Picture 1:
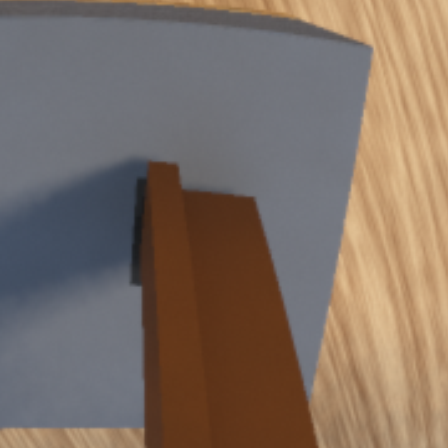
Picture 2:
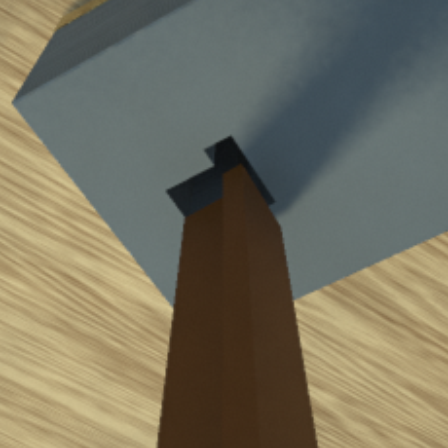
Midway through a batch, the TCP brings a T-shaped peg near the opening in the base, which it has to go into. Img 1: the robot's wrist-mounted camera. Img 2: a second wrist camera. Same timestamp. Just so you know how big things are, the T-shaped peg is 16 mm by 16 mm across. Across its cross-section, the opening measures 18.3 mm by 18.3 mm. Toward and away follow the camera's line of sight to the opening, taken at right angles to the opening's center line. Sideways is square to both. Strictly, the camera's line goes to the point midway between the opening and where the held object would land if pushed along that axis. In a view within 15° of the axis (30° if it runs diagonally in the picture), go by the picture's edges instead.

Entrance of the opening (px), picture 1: (192, 235)
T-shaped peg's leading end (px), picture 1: (198, 212)
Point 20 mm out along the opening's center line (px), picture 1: (217, 281)
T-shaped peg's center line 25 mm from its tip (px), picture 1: (210, 293)
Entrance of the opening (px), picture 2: (215, 188)
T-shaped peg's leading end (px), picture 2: (227, 214)
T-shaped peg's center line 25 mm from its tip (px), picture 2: (228, 274)
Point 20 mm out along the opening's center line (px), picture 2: (212, 248)
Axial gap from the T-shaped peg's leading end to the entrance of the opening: 3.1 mm
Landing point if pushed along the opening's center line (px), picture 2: (227, 205)
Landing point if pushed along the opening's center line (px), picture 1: (194, 206)
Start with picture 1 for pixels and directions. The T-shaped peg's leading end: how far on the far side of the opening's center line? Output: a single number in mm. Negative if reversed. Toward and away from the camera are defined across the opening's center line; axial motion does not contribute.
-4.1
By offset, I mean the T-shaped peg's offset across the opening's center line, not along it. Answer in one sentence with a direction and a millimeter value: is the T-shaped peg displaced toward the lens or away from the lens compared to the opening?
It is displaced 4.1 mm toward the lens.
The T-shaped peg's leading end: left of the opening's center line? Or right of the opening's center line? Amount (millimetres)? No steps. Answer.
2.6 mm right
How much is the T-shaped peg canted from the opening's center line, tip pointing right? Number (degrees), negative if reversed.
9
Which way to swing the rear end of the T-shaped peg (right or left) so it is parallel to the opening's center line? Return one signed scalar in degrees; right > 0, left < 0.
9
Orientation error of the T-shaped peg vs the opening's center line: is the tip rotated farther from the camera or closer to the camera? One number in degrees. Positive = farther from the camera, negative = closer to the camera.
-4
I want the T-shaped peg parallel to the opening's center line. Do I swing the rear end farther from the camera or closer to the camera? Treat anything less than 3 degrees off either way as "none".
Closer
